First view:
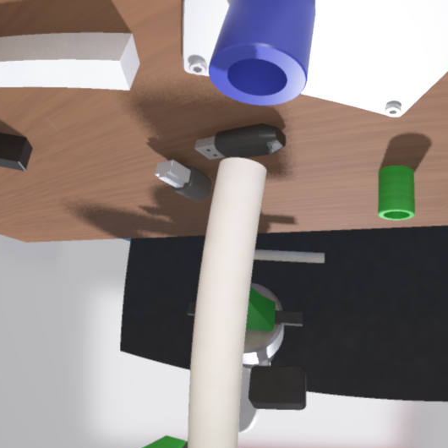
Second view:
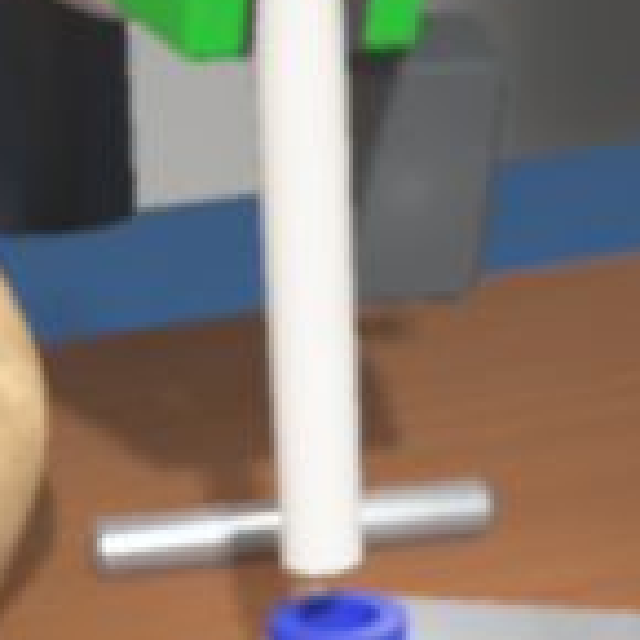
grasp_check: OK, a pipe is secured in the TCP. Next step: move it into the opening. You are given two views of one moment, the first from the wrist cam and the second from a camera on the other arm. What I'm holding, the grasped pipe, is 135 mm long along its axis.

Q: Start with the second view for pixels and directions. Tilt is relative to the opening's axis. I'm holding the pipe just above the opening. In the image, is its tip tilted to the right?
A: Yes
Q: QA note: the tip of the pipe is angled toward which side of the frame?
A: Right
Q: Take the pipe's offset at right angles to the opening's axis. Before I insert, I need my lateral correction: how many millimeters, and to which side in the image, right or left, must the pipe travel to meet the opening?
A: 2.4 mm, right
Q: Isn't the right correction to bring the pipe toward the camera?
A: No
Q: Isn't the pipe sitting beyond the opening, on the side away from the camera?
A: No
